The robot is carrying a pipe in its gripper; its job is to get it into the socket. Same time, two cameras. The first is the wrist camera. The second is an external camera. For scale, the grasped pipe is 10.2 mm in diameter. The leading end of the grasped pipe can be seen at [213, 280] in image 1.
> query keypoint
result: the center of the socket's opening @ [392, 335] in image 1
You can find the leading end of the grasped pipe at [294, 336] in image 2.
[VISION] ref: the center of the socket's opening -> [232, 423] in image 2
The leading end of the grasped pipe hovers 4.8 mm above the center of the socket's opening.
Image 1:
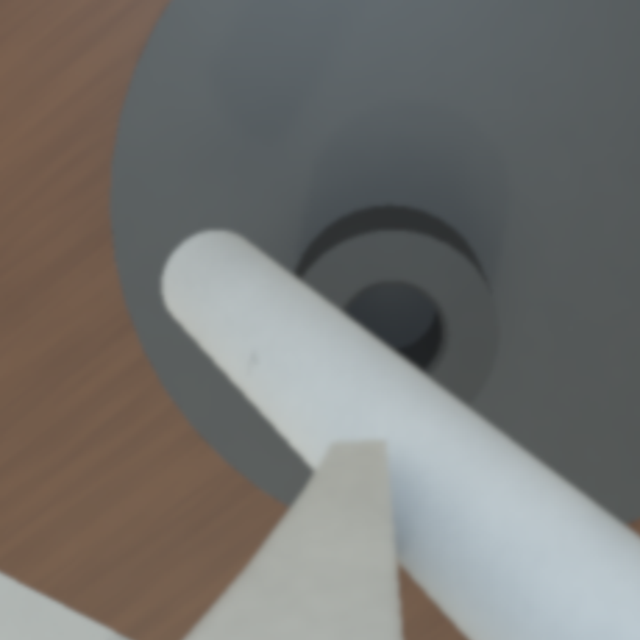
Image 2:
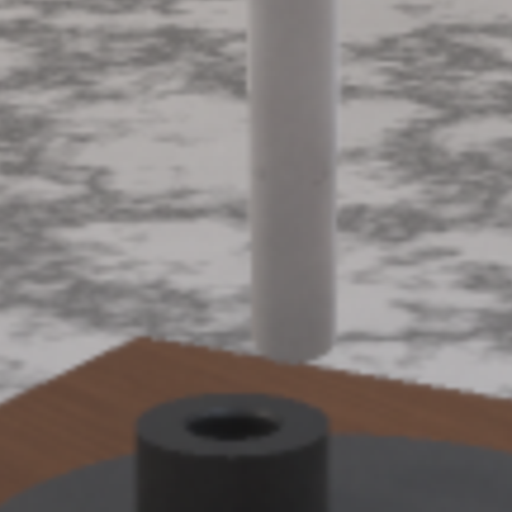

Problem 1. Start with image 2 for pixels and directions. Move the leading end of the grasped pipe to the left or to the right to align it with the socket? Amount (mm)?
Left, 7 mm
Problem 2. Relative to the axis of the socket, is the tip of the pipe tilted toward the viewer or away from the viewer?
Away
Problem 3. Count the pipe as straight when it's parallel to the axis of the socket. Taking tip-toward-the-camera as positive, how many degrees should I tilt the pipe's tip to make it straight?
23 degrees
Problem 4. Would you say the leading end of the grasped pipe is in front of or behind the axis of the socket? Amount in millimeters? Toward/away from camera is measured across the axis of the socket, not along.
Behind, 18 mm
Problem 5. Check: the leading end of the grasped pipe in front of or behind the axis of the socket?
Behind
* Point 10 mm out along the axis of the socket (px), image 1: [395, 368]
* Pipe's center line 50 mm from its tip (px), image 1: [439, 486]
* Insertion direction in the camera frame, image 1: [-0.02, -0.17, 0.98]
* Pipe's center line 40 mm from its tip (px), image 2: [292, 61]
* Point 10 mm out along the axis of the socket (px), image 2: [232, 339]
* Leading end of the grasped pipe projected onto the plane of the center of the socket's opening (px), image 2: [293, 374]
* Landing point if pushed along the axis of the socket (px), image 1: [217, 268]
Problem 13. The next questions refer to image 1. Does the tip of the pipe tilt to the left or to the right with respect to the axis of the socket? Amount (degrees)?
Left, 23 degrees
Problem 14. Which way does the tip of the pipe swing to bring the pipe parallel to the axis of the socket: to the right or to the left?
Right
